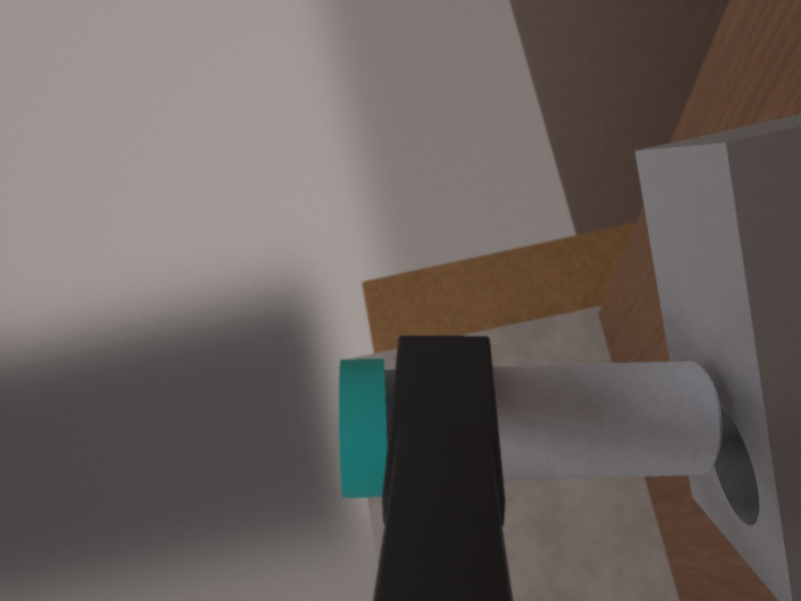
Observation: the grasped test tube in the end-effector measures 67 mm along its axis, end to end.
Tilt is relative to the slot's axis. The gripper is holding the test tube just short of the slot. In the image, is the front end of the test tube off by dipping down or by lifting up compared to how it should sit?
down

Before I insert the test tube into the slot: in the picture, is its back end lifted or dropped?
Lifted

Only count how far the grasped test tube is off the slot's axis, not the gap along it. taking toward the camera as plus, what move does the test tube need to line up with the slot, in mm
-3.0 mm

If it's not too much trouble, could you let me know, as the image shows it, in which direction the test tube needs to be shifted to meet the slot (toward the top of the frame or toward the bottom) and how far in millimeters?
Toward the bottom of the frame, 9.7 mm

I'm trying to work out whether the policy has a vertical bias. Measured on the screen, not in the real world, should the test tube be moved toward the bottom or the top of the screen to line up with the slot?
Bottom

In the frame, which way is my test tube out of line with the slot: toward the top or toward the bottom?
top

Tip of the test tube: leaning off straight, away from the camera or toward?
Away

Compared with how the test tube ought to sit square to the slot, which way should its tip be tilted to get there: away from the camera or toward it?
Toward it
